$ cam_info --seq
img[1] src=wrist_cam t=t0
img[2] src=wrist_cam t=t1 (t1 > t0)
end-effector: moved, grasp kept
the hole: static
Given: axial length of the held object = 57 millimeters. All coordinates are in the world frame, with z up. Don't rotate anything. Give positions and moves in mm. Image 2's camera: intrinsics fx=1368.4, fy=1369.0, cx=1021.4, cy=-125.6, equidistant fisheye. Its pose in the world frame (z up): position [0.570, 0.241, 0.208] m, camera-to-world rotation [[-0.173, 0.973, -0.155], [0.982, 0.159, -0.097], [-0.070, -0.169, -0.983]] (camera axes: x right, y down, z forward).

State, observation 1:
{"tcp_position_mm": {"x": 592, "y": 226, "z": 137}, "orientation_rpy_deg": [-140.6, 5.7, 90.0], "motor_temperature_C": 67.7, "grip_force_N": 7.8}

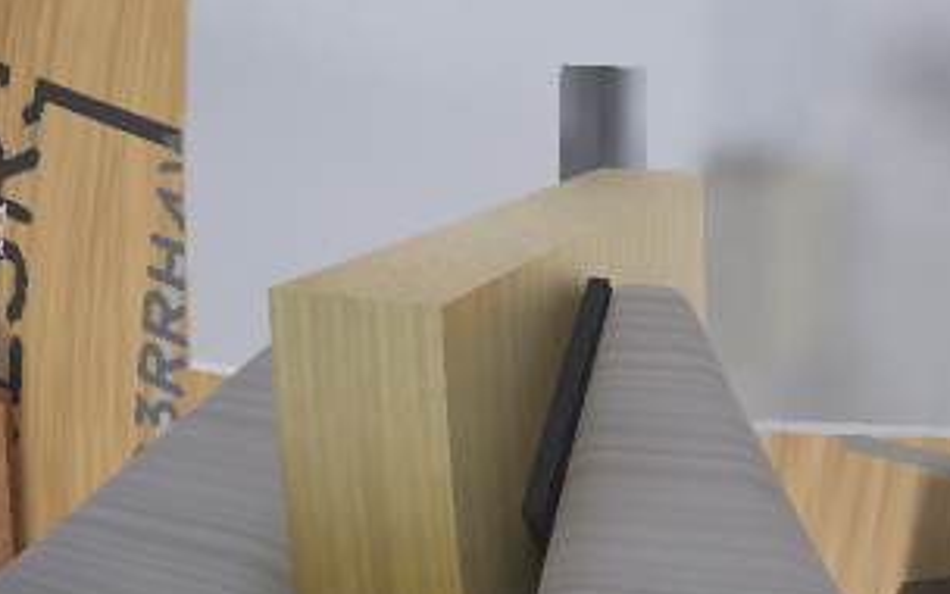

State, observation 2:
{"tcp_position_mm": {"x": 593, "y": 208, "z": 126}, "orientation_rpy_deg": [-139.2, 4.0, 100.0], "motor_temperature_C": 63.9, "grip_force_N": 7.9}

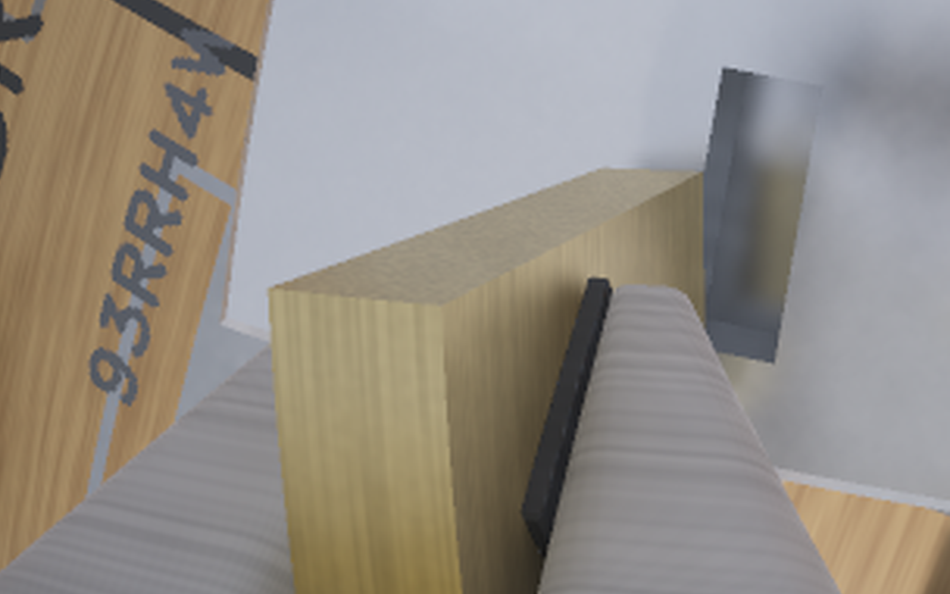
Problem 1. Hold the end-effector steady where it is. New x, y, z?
{"x": 593, "y": 208, "z": 126}
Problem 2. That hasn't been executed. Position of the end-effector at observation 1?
{"x": 592, "y": 226, "z": 137}
